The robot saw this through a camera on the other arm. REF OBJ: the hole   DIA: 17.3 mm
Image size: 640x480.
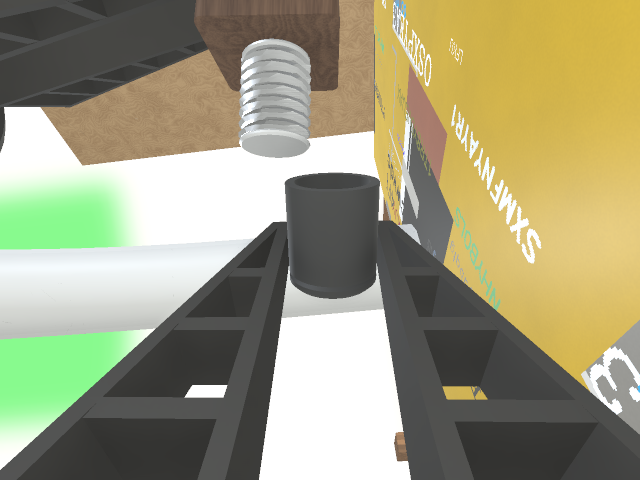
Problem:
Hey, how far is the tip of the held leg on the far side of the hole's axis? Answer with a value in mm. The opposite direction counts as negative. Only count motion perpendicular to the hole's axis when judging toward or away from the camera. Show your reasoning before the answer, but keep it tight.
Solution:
Leading end at (274, 147), hole at (332, 180)
Gap along the axis ≈ 7.6 mm
Pushed straight in, it lands at (276, 181)
Its miss has a component of 1.0 px away from the camera
Scale that way ≈ 0.86 px/mm
Offset = 1.0 / 0.86 = 1.2 mm
Answer: 1.2
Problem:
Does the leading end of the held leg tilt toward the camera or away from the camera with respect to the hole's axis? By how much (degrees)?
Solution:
toward, 26°
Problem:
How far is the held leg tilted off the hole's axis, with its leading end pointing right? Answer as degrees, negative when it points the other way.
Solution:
-3
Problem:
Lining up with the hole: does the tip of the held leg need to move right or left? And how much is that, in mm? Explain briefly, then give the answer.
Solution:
Leading end at (274, 147), hole at (332, 180)
Gap along the axis ≈ 7.6 mm
Pushed straight in, it lands at (276, 181)
Its miss has a component of 55.1 px left
Scale that way ≈ 4.39 px/mm
Offset = 55.1 / 4.39 = 12.6 mm
Answer: right, 12.6 mm
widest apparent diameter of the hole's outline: 76 px
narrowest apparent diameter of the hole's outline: 15 px
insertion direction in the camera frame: [0.02, 0.94, 0.35]
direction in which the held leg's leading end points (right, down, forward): [-0.01, 1.00, -0.09]
